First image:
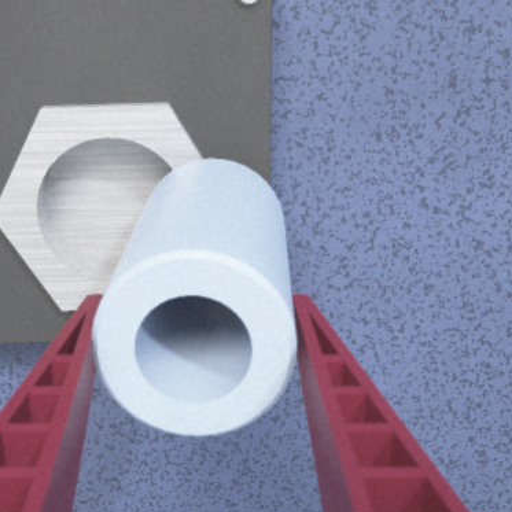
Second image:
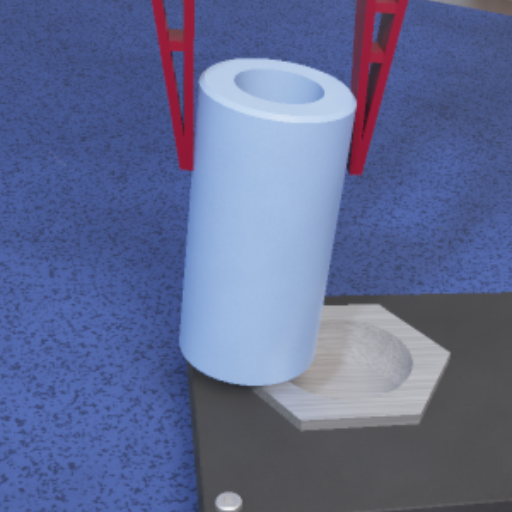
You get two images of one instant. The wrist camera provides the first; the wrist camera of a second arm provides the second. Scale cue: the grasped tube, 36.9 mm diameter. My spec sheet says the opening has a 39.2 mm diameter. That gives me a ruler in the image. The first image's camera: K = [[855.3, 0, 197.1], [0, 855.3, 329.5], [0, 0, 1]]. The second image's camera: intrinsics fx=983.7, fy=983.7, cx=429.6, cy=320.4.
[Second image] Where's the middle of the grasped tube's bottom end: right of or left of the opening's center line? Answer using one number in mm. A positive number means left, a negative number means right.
26.4
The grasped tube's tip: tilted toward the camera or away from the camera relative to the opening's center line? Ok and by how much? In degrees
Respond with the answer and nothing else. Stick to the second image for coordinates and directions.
away, 1°
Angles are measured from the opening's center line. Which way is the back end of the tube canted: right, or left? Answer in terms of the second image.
It's canted right.
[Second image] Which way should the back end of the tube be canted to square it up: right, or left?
It should be canted left.
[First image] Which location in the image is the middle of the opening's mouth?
[112, 213]
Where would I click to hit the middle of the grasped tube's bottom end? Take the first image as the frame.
[213, 229]
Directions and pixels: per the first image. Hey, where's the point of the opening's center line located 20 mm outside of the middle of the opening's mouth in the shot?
[104, 238]
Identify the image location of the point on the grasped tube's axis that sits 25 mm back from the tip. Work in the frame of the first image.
[207, 260]
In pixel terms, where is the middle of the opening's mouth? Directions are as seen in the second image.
[343, 357]
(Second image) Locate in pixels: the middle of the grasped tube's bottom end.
[248, 344]
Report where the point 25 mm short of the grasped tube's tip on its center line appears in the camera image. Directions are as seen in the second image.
[257, 266]
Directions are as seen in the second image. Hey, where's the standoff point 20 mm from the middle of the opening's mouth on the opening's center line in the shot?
[349, 296]
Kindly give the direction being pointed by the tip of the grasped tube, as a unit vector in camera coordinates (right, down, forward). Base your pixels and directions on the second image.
[-0.20, 0.82, 0.53]
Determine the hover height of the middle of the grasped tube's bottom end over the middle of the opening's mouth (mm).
2.3 mm
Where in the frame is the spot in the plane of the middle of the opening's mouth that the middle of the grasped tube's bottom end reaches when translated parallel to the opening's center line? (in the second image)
[247, 351]
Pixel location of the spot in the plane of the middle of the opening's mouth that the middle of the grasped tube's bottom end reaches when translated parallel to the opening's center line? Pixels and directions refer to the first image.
[212, 226]
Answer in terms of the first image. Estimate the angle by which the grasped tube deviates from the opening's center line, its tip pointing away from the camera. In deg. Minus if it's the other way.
1
